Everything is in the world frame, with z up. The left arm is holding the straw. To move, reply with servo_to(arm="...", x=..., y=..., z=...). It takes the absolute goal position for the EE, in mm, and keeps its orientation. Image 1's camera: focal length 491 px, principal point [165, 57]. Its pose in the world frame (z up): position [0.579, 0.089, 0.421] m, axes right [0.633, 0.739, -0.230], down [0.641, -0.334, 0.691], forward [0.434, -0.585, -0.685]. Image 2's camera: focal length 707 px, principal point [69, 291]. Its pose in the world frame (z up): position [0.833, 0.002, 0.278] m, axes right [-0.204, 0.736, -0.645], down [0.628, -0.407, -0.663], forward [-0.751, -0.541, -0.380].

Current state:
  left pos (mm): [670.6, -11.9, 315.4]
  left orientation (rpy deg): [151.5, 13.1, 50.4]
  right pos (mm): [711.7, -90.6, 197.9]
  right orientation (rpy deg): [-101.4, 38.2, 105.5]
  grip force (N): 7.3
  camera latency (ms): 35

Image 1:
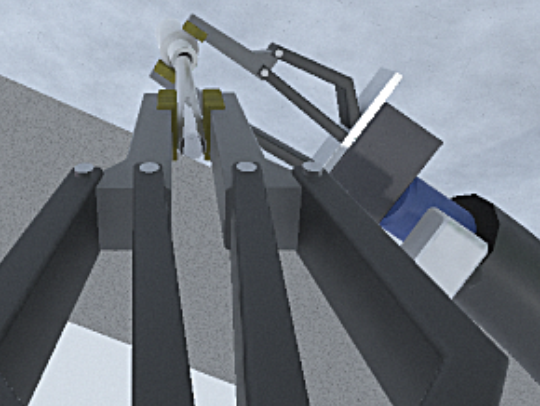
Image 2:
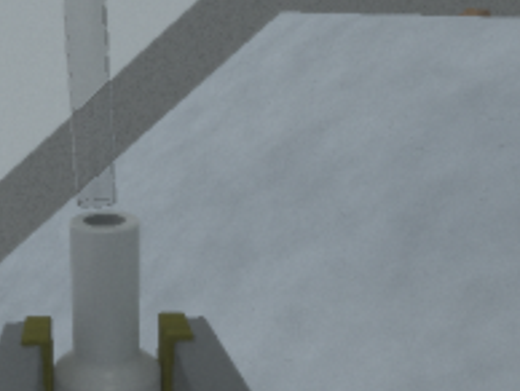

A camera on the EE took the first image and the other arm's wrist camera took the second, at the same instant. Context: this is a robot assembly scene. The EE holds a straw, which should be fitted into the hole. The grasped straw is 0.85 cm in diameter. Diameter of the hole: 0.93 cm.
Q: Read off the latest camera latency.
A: 35 ms
